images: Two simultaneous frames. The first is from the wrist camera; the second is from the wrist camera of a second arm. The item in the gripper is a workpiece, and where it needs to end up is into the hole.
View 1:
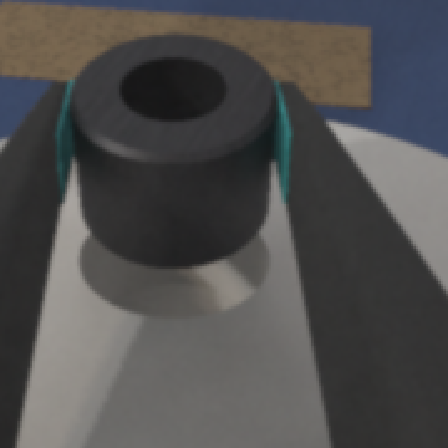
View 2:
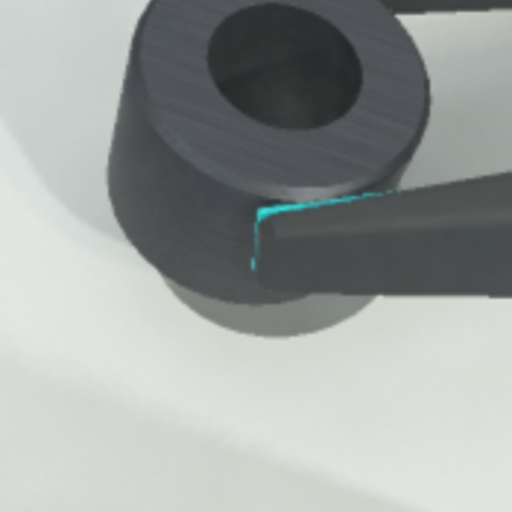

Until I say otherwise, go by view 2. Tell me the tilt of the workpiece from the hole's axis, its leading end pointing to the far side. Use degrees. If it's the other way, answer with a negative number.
-1.2
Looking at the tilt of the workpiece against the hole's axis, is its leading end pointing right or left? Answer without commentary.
left
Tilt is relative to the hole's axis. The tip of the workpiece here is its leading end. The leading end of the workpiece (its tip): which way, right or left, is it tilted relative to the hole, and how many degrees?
Left, 12.9°
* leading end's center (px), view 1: (174, 195)
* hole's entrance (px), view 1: (174, 254)
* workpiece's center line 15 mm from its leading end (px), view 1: (173, 135)
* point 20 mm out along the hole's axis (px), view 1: (174, 162)
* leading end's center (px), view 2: (243, 183)
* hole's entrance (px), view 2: (277, 218)
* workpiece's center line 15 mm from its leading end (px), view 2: (266, 117)
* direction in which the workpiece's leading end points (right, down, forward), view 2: [-0.20, 0.55, 0.81]
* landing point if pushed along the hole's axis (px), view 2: (245, 223)
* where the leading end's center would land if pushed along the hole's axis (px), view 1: (174, 241)
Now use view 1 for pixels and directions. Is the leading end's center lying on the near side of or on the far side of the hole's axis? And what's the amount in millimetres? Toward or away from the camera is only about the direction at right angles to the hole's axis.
4.4 mm to the far side
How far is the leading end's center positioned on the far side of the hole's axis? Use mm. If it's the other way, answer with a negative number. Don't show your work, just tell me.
+4.4
